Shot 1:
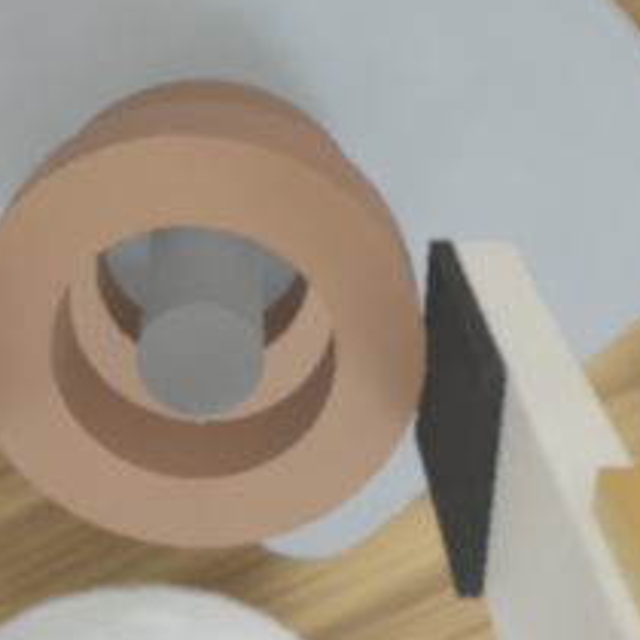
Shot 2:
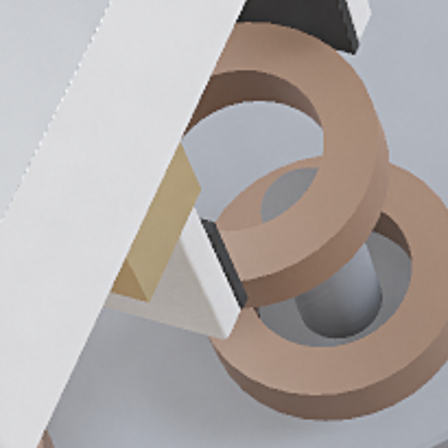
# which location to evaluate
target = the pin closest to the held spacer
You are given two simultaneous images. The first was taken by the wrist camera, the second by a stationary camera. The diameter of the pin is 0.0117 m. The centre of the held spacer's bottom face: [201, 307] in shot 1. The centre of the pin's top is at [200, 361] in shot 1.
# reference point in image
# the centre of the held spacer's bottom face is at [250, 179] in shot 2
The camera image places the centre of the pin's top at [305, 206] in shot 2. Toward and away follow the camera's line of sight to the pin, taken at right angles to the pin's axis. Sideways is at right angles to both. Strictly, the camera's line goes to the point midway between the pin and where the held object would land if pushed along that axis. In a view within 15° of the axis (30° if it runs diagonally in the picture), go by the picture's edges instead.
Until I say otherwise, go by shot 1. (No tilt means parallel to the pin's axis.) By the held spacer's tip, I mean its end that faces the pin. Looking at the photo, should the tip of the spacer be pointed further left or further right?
It should be pointed further left.

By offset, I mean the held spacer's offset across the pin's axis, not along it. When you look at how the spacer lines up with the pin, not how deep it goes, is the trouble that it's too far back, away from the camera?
No

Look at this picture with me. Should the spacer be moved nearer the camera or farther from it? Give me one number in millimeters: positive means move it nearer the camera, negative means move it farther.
-7 mm
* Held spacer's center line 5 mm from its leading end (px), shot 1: [196, 334]
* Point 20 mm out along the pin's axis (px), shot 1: [196, 486]
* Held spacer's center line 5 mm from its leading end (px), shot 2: [242, 163]
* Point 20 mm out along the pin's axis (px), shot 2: [277, 134]
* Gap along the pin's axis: 4 mm
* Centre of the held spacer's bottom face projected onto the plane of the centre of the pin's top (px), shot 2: [255, 191]
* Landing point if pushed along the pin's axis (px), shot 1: [202, 290]
